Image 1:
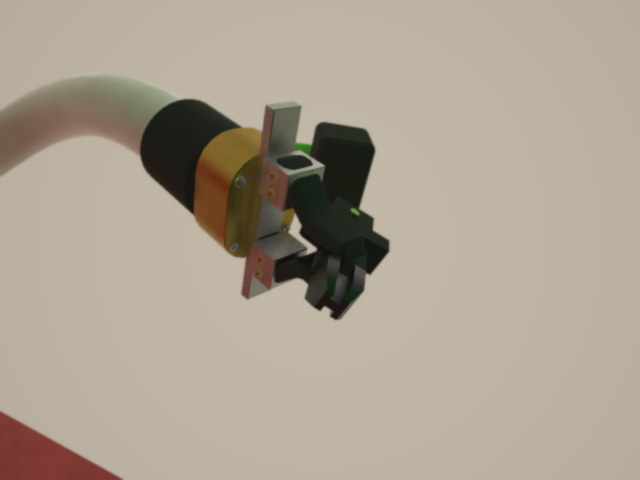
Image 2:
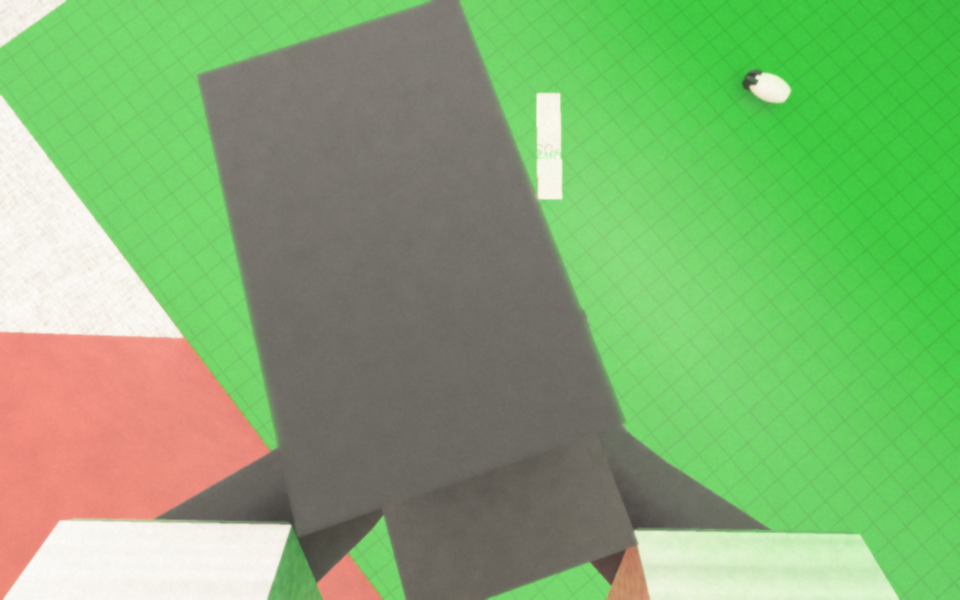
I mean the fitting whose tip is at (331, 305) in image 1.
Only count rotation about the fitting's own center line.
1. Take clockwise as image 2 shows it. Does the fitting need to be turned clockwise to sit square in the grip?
yes
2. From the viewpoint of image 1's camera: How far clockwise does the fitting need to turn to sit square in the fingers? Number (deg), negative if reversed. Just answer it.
-19.6
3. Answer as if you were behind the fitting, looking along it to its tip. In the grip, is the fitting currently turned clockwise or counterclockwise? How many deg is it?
19.6 degrees counterclockwise
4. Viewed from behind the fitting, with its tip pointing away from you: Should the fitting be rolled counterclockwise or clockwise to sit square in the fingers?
clockwise
